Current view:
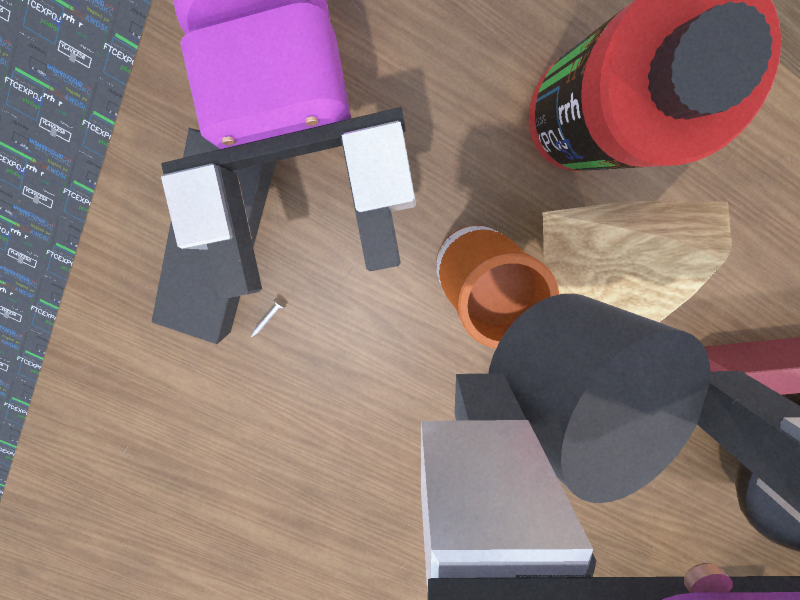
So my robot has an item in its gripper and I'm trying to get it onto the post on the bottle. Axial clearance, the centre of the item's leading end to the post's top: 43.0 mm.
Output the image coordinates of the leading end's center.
(551,365)
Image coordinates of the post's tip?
(509,304)
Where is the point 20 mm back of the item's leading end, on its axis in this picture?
(603,398)
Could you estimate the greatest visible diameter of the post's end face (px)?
100
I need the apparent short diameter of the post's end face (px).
89
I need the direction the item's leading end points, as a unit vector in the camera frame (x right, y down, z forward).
[-0.34, -0.29, 0.89]
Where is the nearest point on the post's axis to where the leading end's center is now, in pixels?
(547,347)
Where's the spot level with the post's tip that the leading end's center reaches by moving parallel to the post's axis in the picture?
(513,318)
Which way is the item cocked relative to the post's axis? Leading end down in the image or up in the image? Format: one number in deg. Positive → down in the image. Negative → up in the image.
0
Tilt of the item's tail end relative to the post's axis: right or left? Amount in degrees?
20° right
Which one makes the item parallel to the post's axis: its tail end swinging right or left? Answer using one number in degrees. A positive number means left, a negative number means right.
+20
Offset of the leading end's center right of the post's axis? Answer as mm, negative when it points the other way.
+2.4
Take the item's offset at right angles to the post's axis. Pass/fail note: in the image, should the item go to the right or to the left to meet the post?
To the left
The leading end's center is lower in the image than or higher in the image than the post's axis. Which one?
lower
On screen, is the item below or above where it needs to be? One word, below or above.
below
